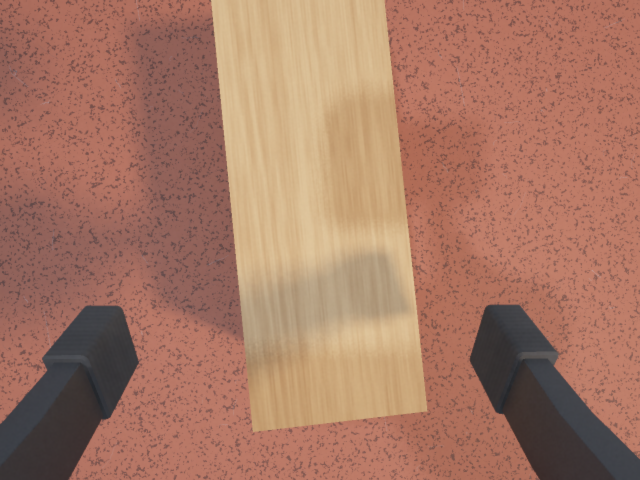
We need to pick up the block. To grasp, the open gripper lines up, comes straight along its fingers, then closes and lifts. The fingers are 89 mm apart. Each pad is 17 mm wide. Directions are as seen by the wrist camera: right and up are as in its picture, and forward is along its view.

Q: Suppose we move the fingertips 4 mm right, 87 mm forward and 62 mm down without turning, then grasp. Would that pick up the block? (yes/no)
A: no
